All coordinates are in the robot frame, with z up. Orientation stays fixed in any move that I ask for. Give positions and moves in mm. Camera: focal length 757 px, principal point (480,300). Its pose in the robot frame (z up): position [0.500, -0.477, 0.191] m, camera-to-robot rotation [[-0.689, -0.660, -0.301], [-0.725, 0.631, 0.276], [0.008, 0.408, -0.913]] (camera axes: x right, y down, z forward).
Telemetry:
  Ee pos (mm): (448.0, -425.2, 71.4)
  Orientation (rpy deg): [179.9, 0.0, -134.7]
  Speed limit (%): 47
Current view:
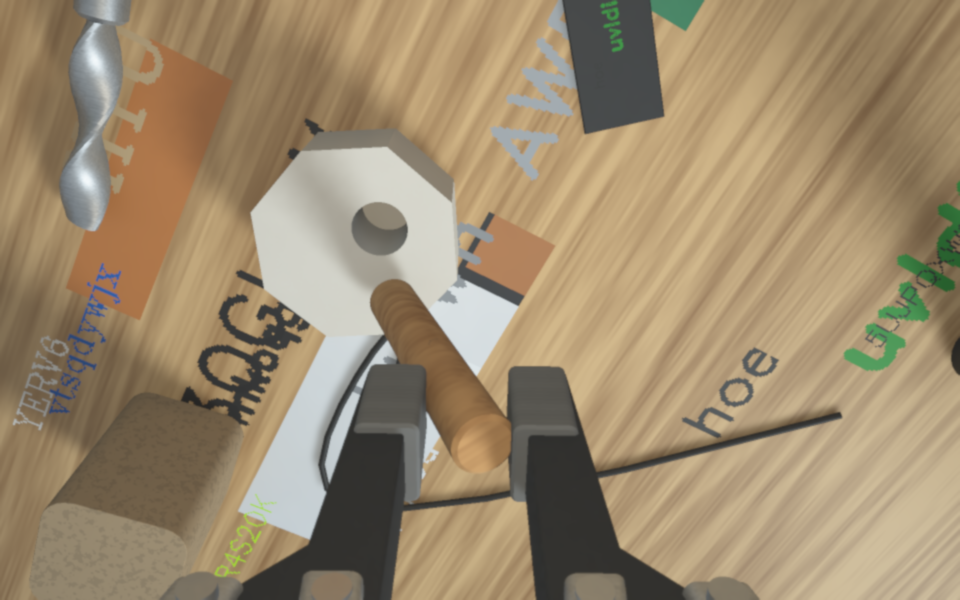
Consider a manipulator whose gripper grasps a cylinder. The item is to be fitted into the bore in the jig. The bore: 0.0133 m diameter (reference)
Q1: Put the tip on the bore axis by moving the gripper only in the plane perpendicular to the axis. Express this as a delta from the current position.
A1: (13.7, -9.5, 0.0)

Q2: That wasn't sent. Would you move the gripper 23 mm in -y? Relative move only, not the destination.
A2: (0.0, -23.0, 0.0)
